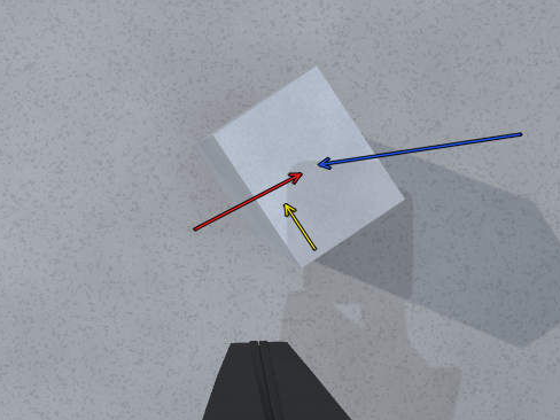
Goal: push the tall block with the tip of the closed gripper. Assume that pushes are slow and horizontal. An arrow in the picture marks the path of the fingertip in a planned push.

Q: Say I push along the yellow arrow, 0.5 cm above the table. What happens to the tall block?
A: It slides along with almost no turn.

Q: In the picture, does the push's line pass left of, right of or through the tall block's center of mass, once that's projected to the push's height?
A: Through it

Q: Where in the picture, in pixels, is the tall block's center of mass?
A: (278, 167)

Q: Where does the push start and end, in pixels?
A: From (314, 249) to (285, 205)
